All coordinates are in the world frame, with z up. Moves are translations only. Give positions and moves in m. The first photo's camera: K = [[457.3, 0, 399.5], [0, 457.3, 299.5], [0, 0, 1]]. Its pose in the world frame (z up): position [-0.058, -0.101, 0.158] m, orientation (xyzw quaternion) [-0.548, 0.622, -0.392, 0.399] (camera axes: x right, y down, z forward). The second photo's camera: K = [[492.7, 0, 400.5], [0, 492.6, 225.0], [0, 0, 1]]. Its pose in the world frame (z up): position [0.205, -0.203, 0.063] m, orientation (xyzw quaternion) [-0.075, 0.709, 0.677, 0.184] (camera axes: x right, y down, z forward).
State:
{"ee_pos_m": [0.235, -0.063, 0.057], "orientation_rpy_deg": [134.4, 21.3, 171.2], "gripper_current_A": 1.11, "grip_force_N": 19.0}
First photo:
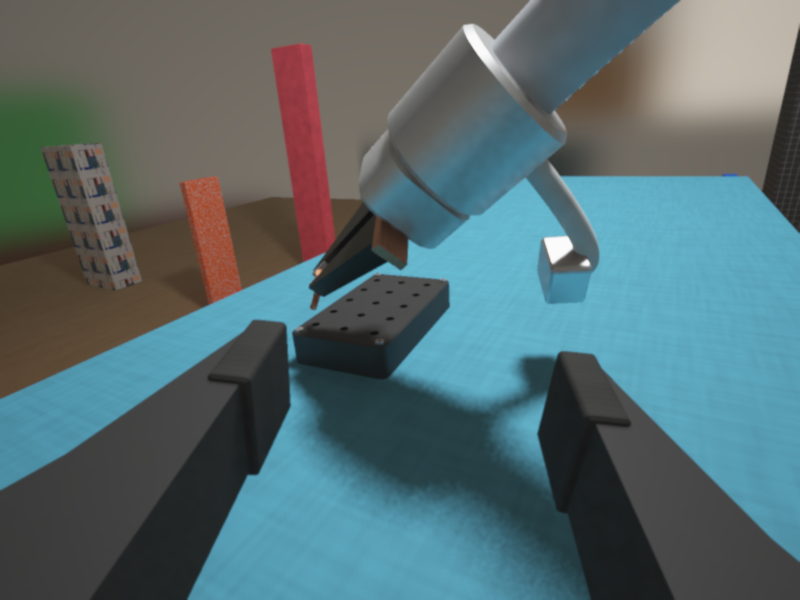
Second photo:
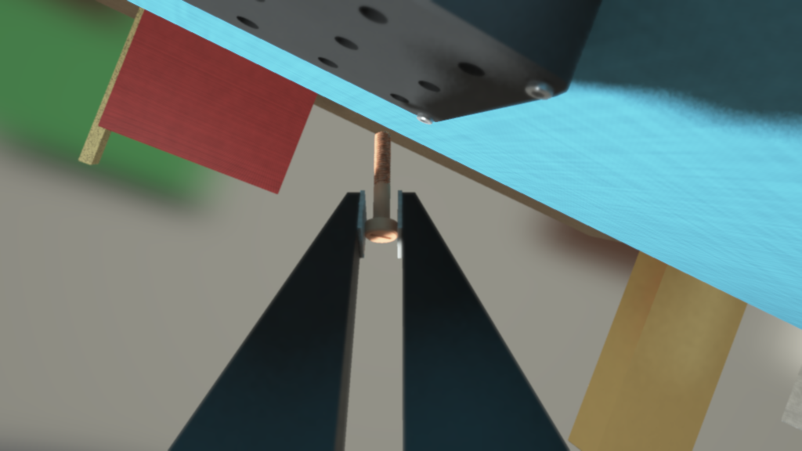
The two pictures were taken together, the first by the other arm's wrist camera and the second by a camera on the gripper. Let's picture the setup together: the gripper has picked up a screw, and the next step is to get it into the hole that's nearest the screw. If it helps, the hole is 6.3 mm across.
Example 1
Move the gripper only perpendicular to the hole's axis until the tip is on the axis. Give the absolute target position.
[0.234, -0.063, 0.057]

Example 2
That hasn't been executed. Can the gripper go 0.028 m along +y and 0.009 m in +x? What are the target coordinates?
[0.244, -0.035, 0.057]
